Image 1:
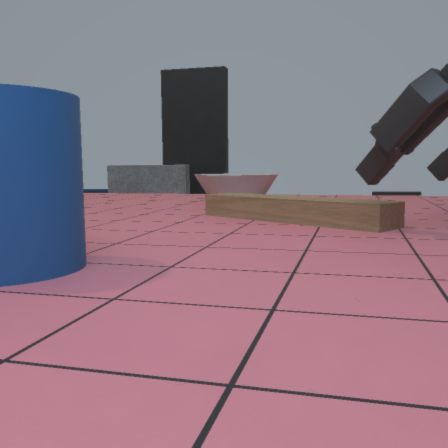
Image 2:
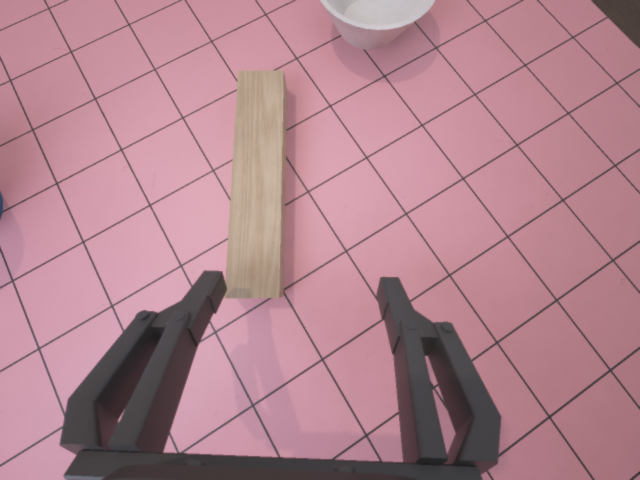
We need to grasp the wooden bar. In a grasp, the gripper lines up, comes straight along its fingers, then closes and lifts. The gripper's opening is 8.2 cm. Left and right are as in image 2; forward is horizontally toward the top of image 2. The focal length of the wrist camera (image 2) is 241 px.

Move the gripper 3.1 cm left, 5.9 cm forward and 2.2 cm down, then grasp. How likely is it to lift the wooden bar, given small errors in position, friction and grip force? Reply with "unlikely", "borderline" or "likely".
likely
